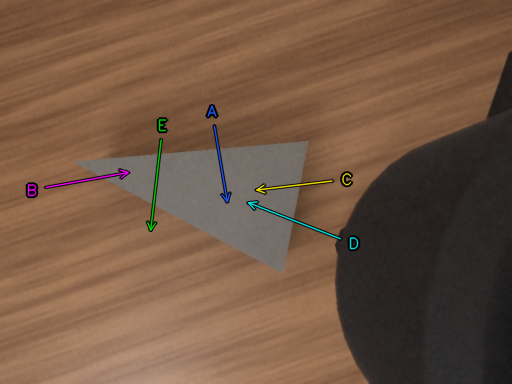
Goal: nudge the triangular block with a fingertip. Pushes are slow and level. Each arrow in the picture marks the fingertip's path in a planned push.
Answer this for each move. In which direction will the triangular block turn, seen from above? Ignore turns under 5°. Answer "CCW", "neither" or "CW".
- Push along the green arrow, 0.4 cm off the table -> CCW
